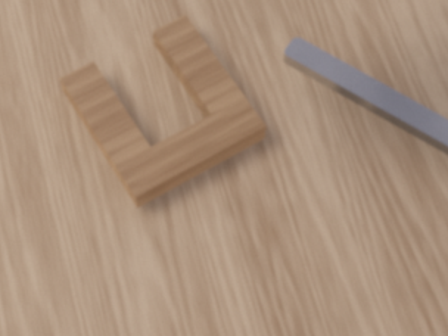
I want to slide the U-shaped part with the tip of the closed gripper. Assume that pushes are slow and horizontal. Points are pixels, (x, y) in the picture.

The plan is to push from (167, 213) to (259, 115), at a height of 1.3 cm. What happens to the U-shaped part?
It slides, and turns counterclockwise by about 10° (seen from above).
